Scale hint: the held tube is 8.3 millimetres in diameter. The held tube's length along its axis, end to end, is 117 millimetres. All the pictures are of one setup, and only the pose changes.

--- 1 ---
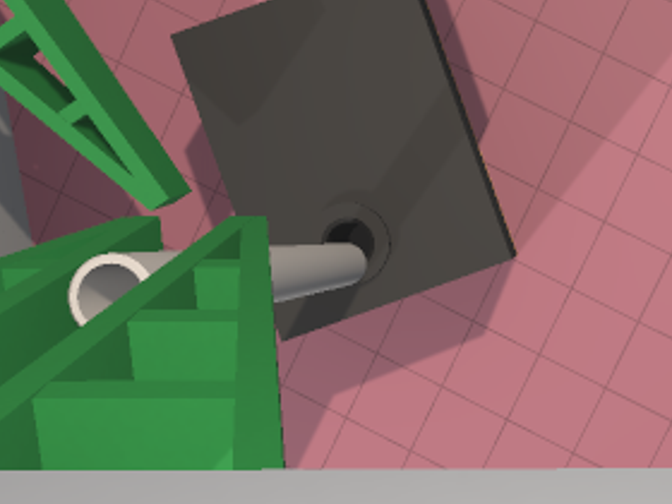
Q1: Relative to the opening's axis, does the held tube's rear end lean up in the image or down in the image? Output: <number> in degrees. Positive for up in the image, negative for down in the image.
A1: 0
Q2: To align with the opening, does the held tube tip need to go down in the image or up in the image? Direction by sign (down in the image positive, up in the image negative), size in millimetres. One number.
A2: -3.9
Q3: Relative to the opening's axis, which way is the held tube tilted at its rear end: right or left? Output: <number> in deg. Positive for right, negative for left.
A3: -1

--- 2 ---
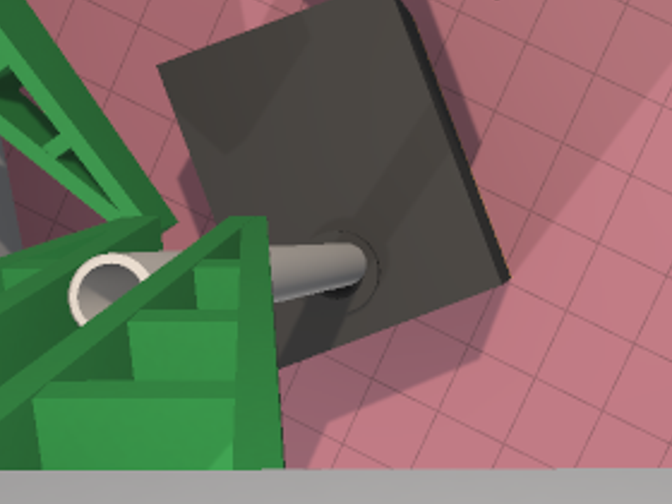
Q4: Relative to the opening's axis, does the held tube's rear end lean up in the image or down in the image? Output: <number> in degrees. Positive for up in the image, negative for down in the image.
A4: 0
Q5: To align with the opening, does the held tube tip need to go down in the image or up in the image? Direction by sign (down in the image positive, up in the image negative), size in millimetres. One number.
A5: +1.6
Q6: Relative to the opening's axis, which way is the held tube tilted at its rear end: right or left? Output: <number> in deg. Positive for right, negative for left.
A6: 0

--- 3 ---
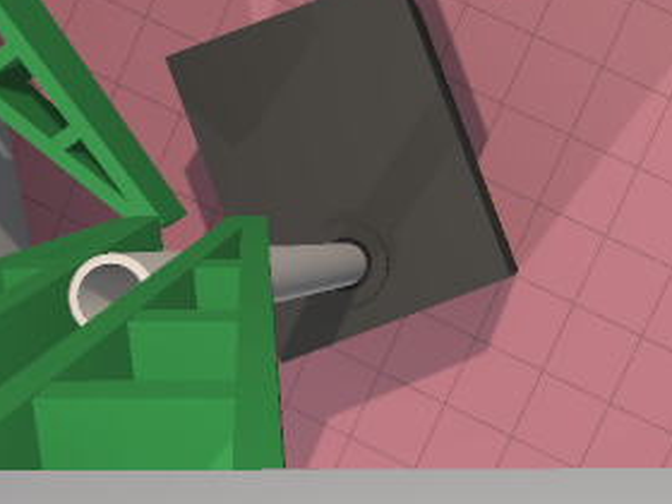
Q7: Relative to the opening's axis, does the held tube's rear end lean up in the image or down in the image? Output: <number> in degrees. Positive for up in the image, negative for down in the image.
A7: 0
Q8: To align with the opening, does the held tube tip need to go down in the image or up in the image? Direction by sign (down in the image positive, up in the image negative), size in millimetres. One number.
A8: 0.0
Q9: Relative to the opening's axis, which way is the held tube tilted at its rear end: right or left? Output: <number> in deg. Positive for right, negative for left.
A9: 0

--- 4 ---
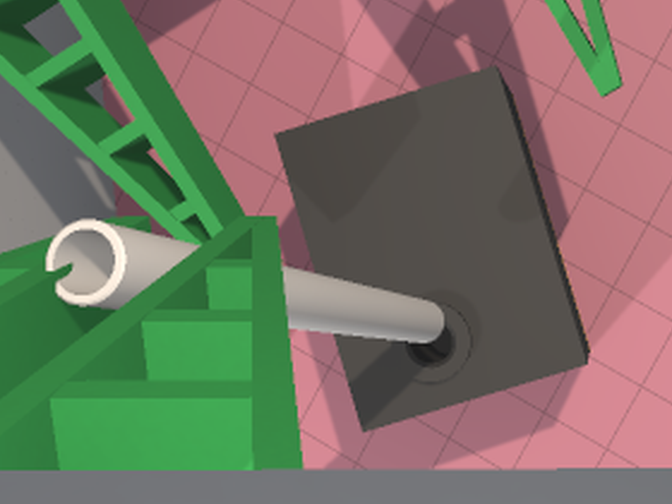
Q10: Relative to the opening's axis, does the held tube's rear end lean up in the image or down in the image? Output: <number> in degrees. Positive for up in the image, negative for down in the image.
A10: +5
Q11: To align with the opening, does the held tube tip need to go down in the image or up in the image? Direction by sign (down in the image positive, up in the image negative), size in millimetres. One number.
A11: +4.8
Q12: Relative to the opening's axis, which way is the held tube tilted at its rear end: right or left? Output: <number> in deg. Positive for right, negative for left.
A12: -7
